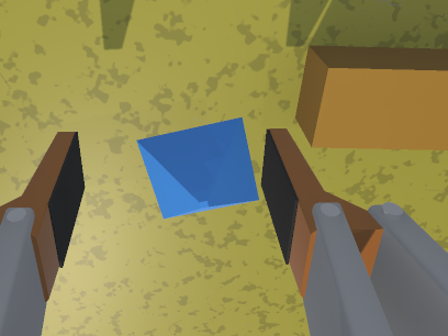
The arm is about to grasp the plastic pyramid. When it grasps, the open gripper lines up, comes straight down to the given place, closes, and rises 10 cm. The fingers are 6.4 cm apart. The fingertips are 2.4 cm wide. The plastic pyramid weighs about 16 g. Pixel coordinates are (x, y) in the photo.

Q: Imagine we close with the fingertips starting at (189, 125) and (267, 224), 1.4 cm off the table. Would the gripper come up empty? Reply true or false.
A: true
